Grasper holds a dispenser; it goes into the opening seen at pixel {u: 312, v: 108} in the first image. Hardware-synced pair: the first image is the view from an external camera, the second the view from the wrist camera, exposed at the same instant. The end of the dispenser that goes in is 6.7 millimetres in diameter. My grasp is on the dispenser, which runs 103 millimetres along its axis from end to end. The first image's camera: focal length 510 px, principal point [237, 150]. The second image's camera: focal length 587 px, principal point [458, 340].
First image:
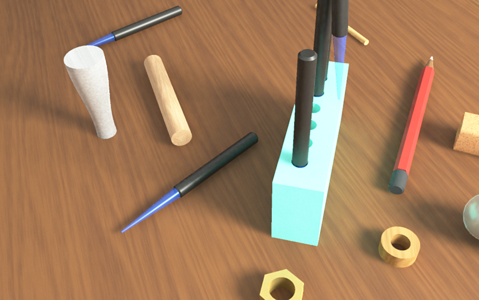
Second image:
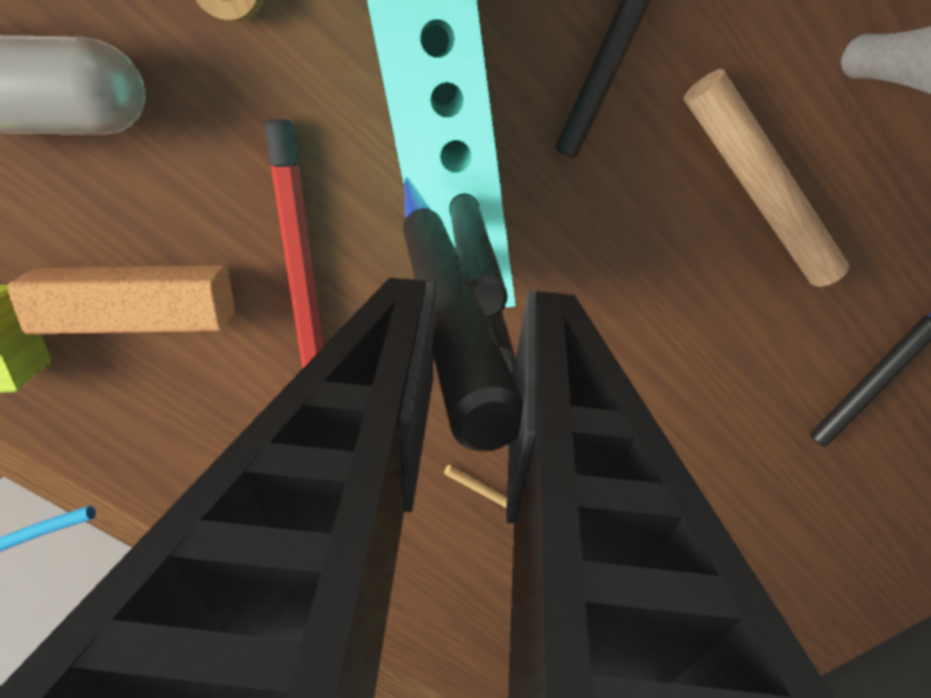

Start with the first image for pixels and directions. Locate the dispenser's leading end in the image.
[338, 99]
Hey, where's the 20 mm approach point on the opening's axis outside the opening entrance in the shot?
[315, 79]
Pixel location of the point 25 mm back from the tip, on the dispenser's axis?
[339, 58]
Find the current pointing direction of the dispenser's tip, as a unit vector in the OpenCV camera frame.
[0.12, 0.75, 0.65]
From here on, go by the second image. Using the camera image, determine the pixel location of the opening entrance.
[455, 156]
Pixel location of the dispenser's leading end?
[407, 179]
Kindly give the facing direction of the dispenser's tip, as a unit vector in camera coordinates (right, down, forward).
[-0.16, -0.48, 0.87]
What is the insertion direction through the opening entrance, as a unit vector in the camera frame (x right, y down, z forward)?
[-0.05, -0.44, 0.89]
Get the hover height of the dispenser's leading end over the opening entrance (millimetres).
6.9
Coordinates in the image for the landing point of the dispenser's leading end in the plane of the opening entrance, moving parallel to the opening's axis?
[407, 174]
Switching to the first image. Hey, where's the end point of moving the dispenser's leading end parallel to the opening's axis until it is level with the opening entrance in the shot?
[337, 108]
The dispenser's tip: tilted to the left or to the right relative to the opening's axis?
right
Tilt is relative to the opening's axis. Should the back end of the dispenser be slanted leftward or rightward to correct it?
It should be slanted rightward.
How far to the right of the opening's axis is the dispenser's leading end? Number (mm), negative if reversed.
13.3
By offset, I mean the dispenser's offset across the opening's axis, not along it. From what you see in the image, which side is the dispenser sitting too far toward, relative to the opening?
The right
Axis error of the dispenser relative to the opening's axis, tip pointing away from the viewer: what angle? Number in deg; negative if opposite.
-4
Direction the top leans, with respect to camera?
Away from the camera.
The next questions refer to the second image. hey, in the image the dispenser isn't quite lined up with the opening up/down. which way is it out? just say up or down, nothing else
down
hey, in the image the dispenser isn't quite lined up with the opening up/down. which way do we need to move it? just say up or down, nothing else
up
